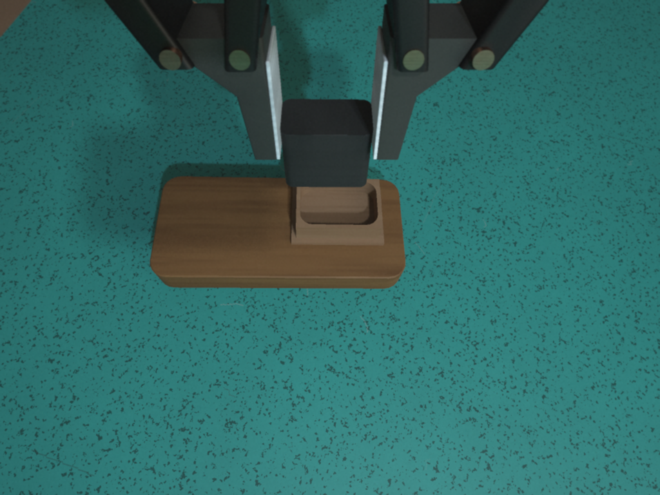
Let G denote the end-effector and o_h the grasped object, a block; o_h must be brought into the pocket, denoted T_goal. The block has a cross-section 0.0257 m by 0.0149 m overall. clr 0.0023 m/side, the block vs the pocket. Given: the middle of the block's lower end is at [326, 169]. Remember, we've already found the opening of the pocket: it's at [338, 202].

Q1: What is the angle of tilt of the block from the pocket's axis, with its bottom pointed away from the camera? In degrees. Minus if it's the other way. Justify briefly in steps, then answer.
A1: Bottom at [326, 169]
20 mm back along its center line: [326, 120]
If it were straight, that would be at [329, 128]
The difference has a component of 7.4 px farther from the camera
At about 2.79 px/mm, that's 7.4 / 2.79 = 2.7 mm
Its rear end leans asin(2.7 / 20) = 8° that way, so its bottom points closer to the camera
Final answer: -8

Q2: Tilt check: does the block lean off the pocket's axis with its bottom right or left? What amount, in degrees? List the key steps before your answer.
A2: Bottom at [326, 169]
20 mm back along its center line: [326, 120]
If it were straight, that would be at [329, 128]
The difference has a component of 3.4 px left
At about 3.55 px/mm, that's 3.4 / 3.55 = 1.0 mm
Its rear end leans asin(1.0 / 20) = 3° that way, so its bottom points right
Final answer: 3° right

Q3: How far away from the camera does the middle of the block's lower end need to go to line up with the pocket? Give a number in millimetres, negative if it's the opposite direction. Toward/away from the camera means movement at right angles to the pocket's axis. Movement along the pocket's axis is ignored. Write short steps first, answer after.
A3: Bottom at [326, 169], pocket at [338, 202]
Gap along the axis ≈ 30.0 mm
Pushed straight in, it lands at [322, 214]
Its miss has a component of 13.7 px closer to the camera
Scale that way ≈ 2.23 px/mm
Offset = 13.7 / 2.23 = 6.1 mm
Final answer: 6.1
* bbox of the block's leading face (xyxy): [285, 152, 367, 187]
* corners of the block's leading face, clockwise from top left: [287, 152], [364, 153], [367, 187], [285, 187]
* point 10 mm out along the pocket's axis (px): [340, 188]
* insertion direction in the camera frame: [-0.04, 0.42, 0.91]
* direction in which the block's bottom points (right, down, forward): [-0.01, 0.54, 0.84]
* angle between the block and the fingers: 6°
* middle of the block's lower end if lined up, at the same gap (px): [345, 155]
